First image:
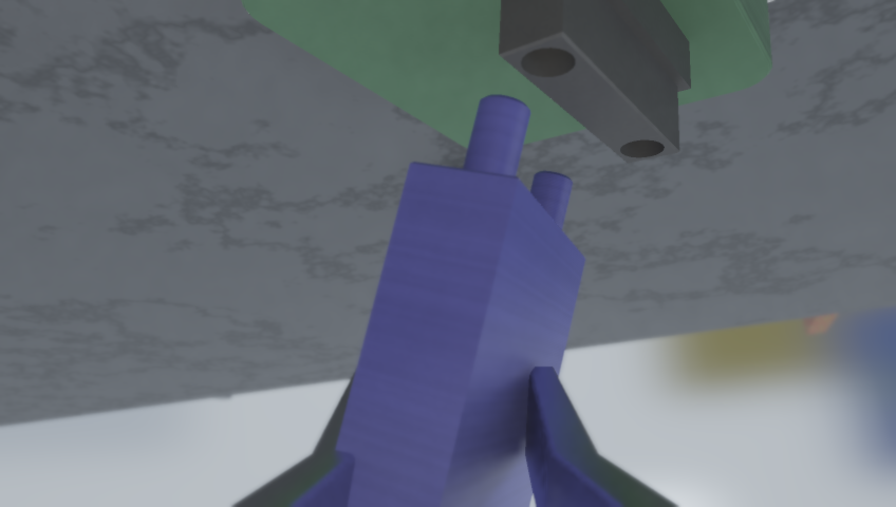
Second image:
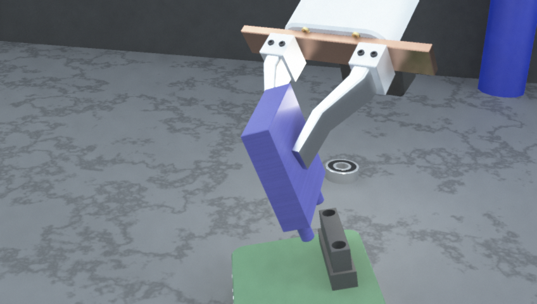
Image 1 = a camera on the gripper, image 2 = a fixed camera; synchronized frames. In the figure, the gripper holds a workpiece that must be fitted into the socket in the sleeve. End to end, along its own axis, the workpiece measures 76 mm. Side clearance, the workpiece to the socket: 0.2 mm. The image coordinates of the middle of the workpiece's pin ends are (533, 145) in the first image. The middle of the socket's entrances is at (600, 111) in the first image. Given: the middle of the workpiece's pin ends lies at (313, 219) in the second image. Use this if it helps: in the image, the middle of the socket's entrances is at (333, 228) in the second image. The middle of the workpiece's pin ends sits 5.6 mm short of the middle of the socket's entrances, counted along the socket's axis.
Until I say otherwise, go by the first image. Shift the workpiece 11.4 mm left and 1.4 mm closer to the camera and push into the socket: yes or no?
No. That move goes the wrong way. Swing the workpiece's rear end 11.7° right and 6.5° closer to the camera, pivoting on its tip. Turn it 18.3° counterclockwise, as seen from its rear end. Move the workpiece 11.4 mm right and 1.4 mm closer to the camera. Then guide it straight in.
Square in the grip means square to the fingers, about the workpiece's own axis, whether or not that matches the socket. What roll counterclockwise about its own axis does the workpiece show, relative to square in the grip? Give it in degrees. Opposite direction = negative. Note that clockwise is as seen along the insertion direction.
20.4
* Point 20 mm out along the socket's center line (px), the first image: (600, 221)
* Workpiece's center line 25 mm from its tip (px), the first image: (500, 283)
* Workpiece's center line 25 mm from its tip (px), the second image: (298, 184)
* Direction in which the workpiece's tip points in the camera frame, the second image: [0.36, 0.84, 0.41]
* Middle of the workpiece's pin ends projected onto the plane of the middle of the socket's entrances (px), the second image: (314, 227)
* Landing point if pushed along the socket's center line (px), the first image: (534, 116)
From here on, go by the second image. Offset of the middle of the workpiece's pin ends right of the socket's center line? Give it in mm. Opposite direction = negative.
-11.1
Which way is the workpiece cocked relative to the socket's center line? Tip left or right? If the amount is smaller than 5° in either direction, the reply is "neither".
Right
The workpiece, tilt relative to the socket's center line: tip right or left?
Right
